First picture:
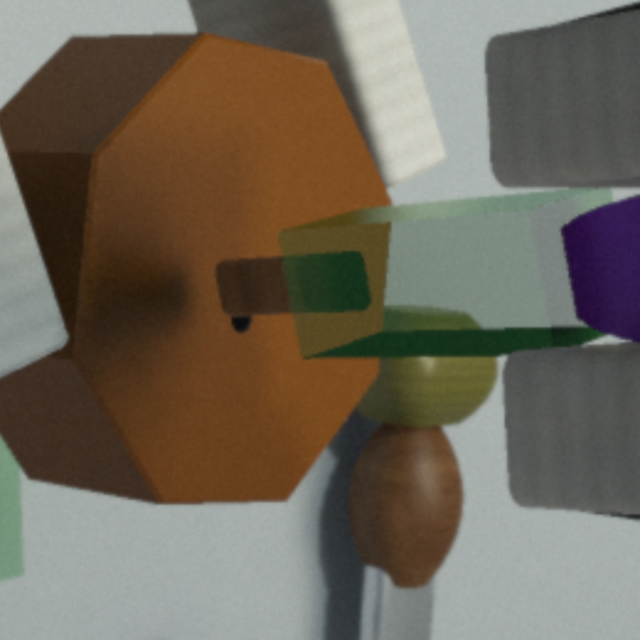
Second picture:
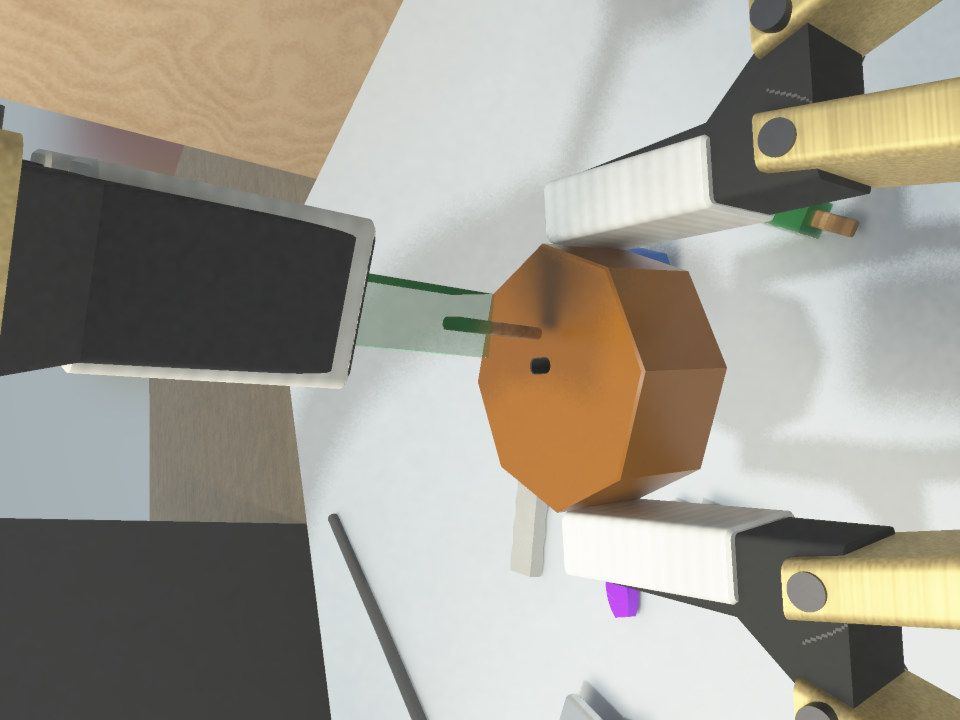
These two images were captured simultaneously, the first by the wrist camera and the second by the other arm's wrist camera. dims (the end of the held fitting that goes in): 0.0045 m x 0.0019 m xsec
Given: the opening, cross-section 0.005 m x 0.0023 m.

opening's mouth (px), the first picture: (239, 302)
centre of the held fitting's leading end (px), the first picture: (226, 288)
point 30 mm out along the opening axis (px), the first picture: (545, 331)
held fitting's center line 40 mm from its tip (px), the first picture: (629, 266)
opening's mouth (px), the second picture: (539, 365)
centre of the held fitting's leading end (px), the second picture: (531, 333)
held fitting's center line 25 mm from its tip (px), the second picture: (392, 315)
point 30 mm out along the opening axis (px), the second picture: (361, 372)
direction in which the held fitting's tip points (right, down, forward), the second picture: [0.78, 0.07, 0.62]
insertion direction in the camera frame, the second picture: [0.86, -0.02, 0.52]
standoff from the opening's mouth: 3.5 mm
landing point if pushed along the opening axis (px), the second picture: (550, 333)
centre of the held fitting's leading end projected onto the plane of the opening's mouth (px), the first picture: (194, 285)

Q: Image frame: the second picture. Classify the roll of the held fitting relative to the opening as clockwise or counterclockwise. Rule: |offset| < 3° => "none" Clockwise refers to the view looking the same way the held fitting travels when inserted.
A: clockwise

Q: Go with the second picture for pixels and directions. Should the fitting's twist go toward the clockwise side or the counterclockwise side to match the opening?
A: counterclockwise

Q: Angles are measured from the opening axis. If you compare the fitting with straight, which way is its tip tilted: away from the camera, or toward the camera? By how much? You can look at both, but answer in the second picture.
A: Away from the camera, 8 degrees

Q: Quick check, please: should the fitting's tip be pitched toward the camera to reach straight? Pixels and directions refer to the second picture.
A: Yes

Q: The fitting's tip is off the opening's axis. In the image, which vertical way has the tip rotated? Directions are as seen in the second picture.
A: Down

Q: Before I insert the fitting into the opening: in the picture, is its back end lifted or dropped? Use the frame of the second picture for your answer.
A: Lifted

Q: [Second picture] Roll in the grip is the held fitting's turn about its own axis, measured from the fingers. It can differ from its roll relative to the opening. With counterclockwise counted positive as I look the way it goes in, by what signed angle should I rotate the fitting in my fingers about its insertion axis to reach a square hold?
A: -11°

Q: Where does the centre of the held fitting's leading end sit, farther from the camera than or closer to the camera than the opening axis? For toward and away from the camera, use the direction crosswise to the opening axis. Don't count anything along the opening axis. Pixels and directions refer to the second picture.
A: closer

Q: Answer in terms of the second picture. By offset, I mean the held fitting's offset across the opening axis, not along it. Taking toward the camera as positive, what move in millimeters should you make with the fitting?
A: -2.9 mm
